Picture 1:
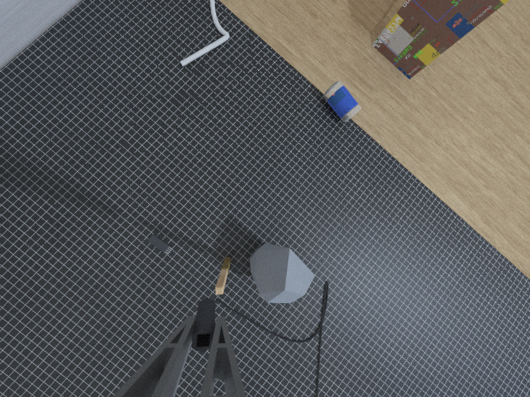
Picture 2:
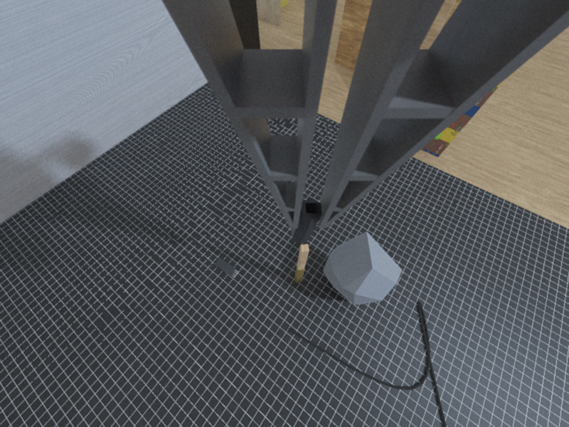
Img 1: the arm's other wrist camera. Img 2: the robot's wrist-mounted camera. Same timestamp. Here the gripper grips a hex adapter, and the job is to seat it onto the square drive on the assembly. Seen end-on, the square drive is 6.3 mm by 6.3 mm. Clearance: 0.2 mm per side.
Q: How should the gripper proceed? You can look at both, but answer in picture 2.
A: Tilt the hex adapter's back end 6° to the left, pivoting on its leading end. Twist it 6° anticlockwise, as seen from its back end. Move the hex adapter 5.4 mm to the right and 2.2 mm away from the viewer. Then slide it straight on.
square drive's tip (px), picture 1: x=219, y=290
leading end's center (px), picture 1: x=206, y=306
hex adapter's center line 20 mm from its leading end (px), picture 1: x=205, y=320
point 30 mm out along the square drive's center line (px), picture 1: x=214, y=306
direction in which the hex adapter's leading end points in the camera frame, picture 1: [-0.22, 0.05, 0.97]
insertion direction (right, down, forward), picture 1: [-0.11, 0.07, 0.99]
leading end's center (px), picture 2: x=299, y=235
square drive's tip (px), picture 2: x=304, y=247
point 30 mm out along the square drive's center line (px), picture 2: x=307, y=233
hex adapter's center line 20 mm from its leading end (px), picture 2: x=304, y=223
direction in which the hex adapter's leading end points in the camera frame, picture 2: [-0.10, 0.47, 0.88]
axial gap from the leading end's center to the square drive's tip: 28.1 mm
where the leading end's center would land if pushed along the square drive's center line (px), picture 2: x=297, y=249
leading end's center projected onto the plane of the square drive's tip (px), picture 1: x=212, y=292
